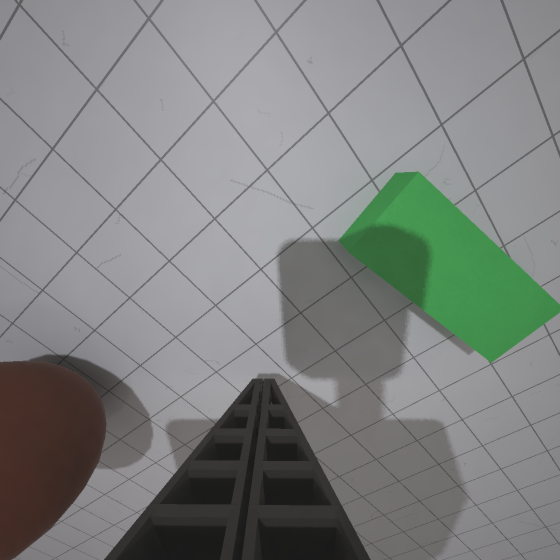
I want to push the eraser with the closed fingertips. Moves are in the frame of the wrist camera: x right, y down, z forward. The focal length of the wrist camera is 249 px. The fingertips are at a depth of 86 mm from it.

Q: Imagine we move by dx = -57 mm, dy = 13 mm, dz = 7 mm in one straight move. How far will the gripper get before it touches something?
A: About 40 mm

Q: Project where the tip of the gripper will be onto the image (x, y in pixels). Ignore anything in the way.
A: [110, 416]

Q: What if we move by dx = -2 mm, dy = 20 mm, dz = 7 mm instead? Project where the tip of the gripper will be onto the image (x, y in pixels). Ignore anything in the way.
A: [260, 434]

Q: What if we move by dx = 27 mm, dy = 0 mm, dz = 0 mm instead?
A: [342, 387]

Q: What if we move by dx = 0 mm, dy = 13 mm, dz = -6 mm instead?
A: [262, 435]
